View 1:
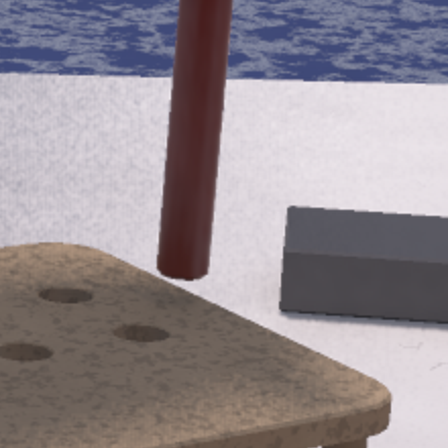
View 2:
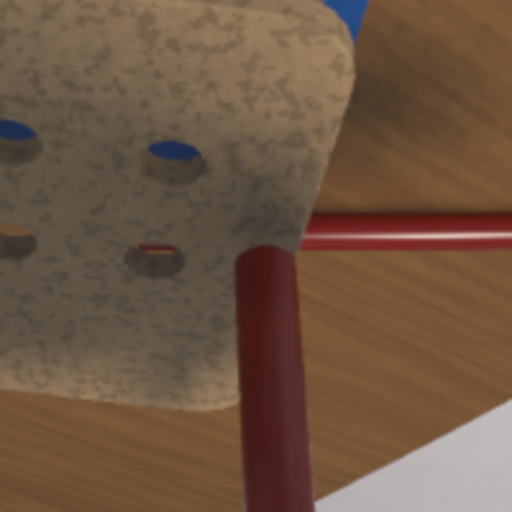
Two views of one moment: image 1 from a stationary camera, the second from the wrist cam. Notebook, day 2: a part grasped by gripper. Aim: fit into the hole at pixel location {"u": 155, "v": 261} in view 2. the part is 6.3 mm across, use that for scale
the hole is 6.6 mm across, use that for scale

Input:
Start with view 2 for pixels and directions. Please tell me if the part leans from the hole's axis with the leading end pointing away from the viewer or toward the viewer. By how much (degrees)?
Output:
away, 1°
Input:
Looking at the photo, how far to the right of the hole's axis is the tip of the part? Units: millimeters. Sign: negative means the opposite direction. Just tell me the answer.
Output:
11.3
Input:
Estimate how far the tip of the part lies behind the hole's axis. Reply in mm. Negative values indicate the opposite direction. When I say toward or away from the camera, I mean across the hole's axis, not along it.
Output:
-6.1
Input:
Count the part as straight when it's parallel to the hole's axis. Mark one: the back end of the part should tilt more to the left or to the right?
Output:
left
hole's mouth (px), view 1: (141, 332)
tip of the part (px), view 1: (182, 275)
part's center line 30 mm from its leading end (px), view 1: (204, 24)
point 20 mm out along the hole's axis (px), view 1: (150, 163)
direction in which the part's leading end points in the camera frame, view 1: [-0.08, 0.96, 0.26]
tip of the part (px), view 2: (264, 259)
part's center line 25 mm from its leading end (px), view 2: (277, 481)
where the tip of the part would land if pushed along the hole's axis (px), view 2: (264, 232)
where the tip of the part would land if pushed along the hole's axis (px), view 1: (180, 303)
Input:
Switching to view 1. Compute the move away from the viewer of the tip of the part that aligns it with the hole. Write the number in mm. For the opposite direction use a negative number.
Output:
-12.1
